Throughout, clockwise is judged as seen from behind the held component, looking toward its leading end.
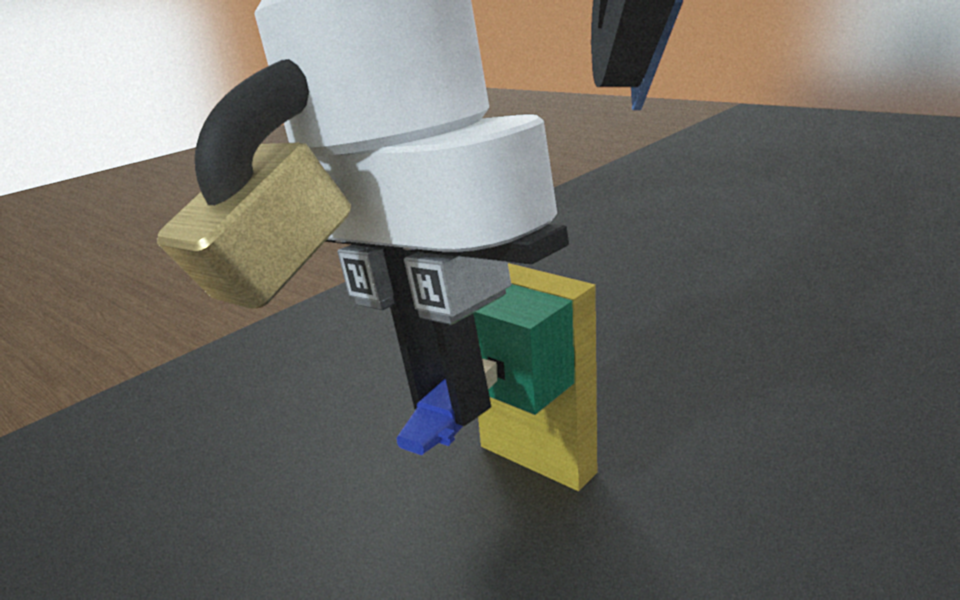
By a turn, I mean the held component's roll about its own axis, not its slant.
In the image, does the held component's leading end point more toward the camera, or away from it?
away
